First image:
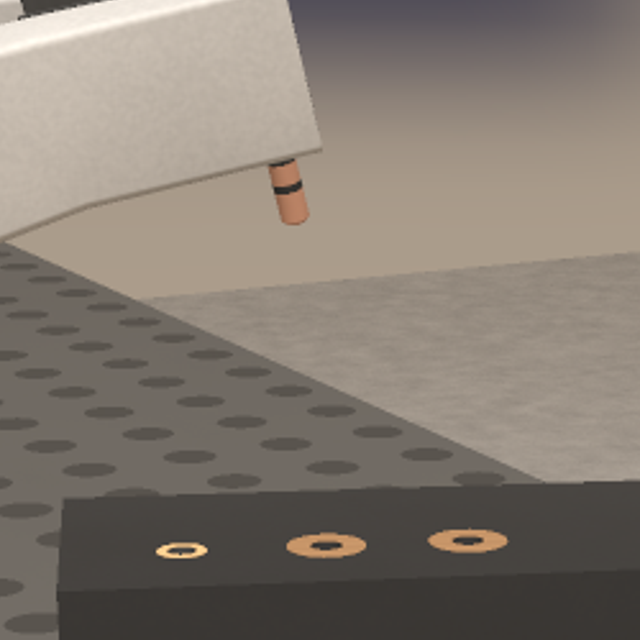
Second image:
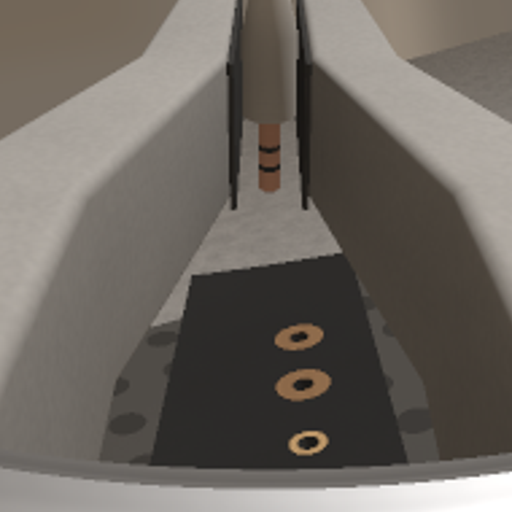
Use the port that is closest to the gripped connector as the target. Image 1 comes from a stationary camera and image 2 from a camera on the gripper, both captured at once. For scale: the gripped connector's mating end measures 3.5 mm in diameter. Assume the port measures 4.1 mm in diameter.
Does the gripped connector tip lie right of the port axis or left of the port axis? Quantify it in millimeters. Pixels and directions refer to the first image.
2.9 mm left
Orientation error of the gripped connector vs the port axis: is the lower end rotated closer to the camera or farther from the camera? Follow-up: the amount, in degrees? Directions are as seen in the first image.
10° farther
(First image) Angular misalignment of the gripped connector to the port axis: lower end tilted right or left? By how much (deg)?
12° right
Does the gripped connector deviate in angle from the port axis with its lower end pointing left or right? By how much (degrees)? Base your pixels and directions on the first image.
12° right
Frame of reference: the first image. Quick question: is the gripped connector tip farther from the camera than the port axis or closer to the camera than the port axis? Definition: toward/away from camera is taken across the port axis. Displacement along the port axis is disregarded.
closer
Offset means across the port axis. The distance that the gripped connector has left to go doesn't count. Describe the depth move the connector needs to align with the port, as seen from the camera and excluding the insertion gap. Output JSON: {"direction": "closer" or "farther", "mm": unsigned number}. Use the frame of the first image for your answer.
{"direction": "farther", "mm": 0.9}
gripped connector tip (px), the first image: (296, 221)
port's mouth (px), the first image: (326, 545)
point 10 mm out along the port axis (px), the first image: (325, 469)
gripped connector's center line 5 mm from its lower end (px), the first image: (286, 182)
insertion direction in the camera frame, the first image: [-0.02, 0.95, 0.32]
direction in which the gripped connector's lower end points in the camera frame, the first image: [0.17, 0.85, 0.50]
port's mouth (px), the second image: (303, 384)
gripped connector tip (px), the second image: (269, 189)
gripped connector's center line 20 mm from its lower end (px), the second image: (269, 76)
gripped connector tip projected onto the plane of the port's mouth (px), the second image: (307, 392)
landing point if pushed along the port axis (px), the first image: (303, 548)
